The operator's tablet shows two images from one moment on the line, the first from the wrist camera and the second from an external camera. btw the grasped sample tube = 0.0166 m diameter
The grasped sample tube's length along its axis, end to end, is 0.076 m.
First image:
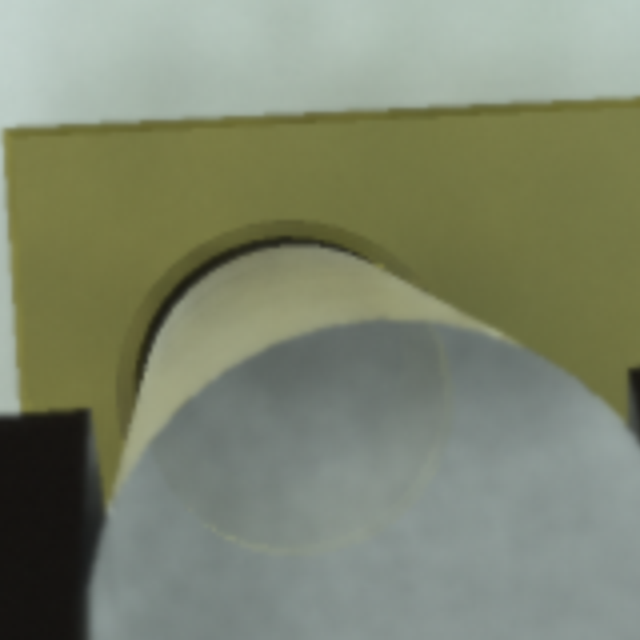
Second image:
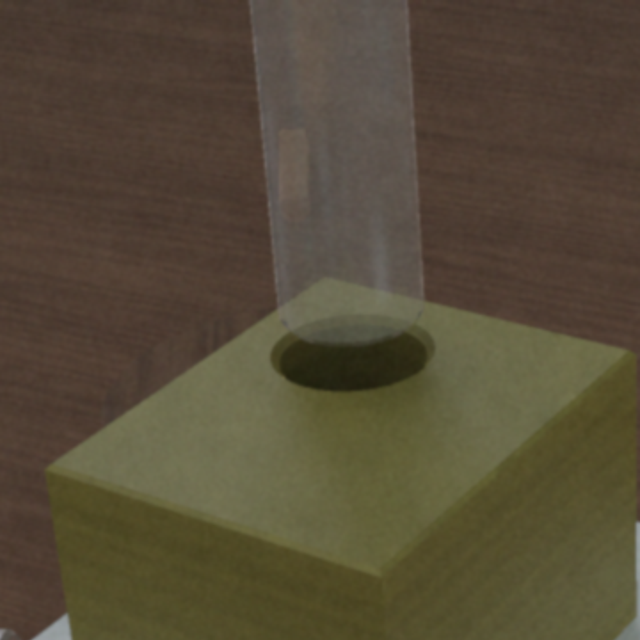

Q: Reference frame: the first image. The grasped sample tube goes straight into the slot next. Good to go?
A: Yes. It's lined up and straight, so slide it straight in.
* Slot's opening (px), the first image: (289, 393)
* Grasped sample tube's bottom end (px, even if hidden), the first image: (298, 399)
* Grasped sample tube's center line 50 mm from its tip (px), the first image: (345, 509)
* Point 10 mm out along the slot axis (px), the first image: (295, 408)
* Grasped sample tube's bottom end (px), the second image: (352, 316)
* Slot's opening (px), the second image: (352, 351)
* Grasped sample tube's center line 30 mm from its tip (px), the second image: (333, 66)
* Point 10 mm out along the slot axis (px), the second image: (346, 273)
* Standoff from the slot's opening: 5 mm
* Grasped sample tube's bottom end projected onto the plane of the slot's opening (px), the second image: (354, 352)
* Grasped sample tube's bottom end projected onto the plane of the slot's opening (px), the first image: (295, 393)
